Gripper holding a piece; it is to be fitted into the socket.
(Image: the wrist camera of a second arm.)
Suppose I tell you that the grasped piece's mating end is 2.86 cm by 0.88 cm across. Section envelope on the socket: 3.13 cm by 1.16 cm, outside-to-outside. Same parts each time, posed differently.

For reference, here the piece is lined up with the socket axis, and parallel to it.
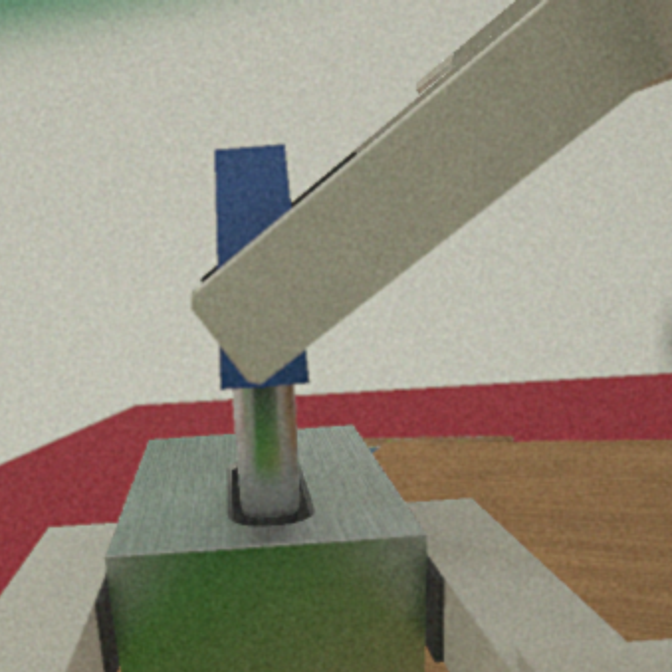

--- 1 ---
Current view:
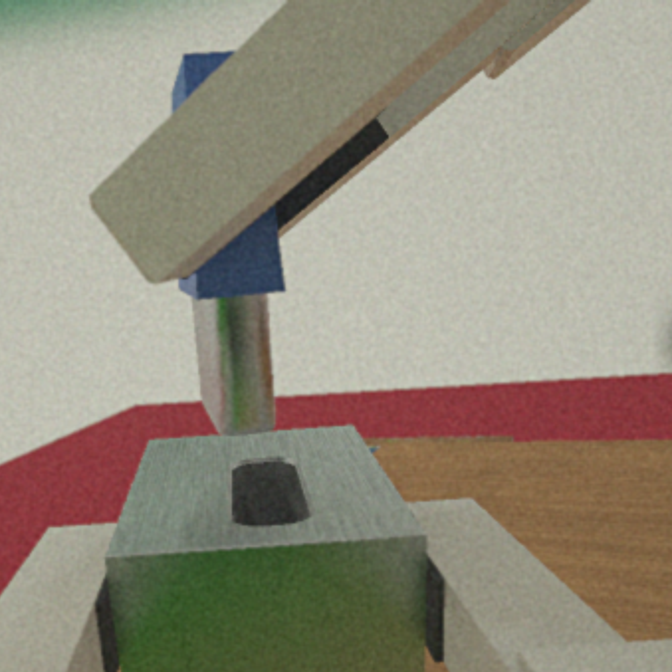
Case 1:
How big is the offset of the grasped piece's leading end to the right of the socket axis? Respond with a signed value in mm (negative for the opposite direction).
-4
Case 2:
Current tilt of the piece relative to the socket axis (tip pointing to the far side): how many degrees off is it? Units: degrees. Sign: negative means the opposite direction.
-0.7
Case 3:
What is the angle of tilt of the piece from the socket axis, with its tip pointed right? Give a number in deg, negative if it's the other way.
+0.5
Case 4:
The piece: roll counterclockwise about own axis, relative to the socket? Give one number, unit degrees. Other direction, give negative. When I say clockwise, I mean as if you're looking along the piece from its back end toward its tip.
+8.1
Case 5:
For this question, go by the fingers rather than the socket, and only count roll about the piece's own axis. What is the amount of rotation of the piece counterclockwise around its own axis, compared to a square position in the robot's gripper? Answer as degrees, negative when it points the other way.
+20.9
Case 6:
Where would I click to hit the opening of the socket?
[266, 487]
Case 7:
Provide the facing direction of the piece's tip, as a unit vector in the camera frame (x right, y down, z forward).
[0.08, 0.95, 0.31]

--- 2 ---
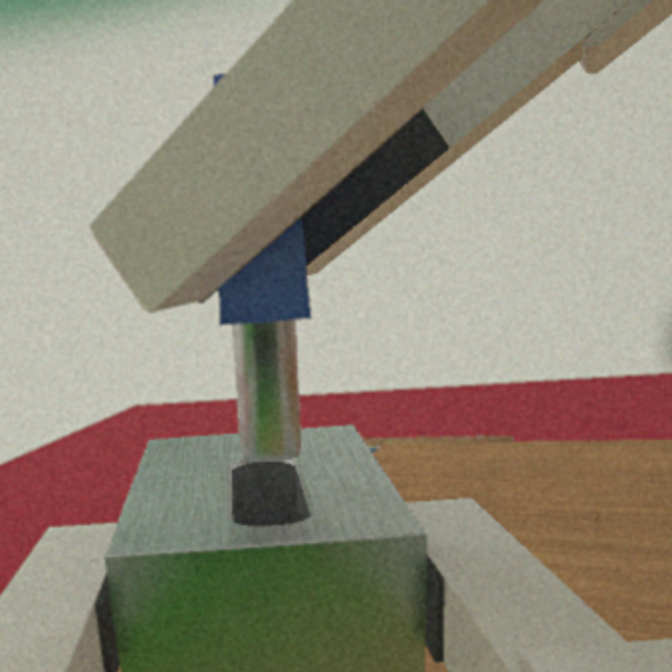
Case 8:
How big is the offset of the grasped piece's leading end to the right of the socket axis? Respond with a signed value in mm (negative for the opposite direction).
+1
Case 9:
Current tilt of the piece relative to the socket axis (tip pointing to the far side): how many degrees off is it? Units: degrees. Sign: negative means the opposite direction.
-0.4
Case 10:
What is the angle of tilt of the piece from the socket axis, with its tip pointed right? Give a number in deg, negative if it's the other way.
0.0
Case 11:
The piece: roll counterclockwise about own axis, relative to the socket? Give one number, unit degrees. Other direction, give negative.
0.0
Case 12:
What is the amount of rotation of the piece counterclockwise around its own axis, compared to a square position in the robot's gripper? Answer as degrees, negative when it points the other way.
+25.7
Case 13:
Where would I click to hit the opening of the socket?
[266, 487]
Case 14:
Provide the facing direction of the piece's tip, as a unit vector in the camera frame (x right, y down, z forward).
[0.07, 0.95, 0.31]

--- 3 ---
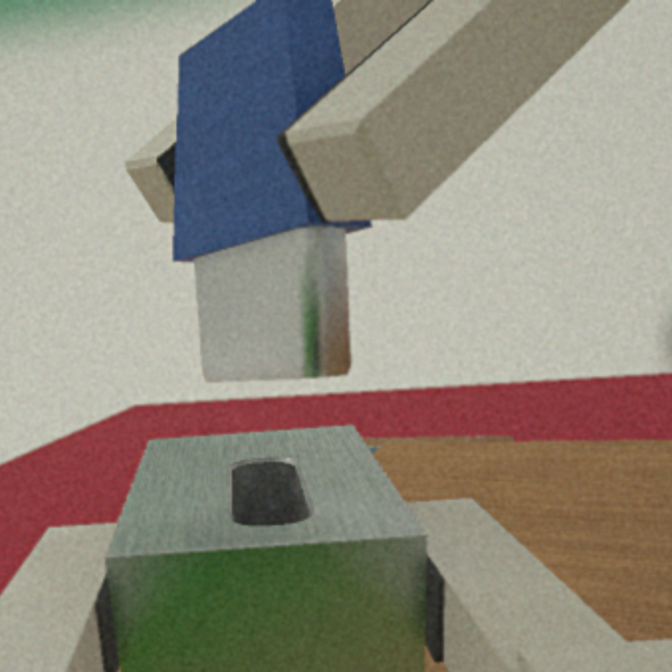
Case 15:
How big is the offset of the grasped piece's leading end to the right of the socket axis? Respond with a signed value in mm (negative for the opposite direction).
+2
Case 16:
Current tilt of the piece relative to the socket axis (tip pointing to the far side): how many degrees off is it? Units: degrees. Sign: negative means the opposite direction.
-9.5
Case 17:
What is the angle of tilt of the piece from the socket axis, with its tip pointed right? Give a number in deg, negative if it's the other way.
+0.3
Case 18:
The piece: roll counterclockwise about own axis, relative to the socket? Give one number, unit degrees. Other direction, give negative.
+37.8
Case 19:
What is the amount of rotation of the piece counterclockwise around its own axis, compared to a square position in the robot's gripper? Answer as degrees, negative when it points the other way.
+6.1
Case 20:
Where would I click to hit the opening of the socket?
[266, 487]
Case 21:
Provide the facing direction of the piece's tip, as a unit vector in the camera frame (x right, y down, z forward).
[0.07, 0.98, 0.16]

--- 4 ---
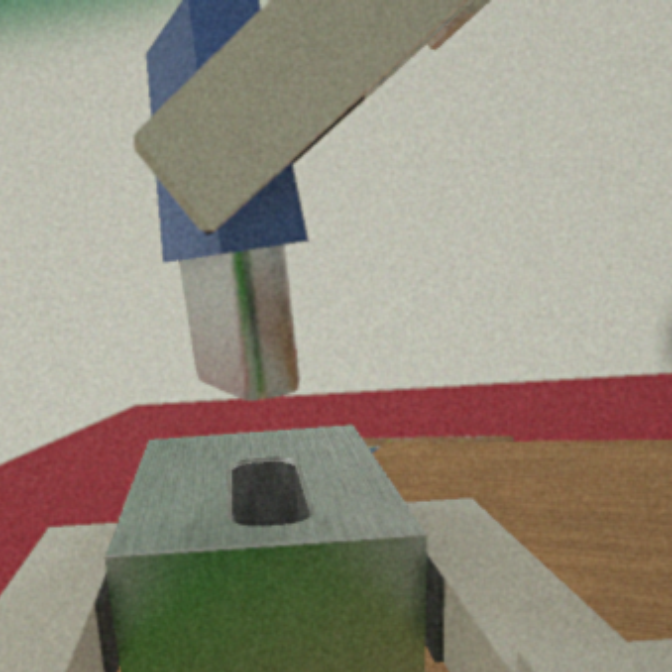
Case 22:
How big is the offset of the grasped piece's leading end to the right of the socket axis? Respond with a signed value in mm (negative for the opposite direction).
-3
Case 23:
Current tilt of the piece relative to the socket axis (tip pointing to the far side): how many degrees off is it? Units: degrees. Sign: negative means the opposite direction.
-1.1
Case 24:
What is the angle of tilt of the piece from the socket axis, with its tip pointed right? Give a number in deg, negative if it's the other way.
+3.8
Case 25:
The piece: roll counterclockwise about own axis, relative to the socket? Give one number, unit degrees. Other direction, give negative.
+18.6
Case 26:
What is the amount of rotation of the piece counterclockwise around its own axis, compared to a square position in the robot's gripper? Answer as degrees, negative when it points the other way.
+18.6
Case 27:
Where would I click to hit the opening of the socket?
[266, 487]
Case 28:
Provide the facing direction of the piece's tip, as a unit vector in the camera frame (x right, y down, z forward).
[0.14, 0.94, 0.30]
